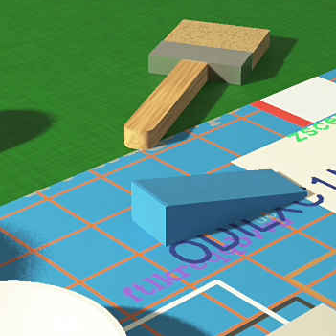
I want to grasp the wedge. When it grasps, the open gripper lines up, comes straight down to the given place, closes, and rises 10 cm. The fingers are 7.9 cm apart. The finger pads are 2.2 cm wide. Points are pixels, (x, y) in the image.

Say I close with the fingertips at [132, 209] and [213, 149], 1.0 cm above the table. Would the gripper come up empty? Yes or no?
Yes
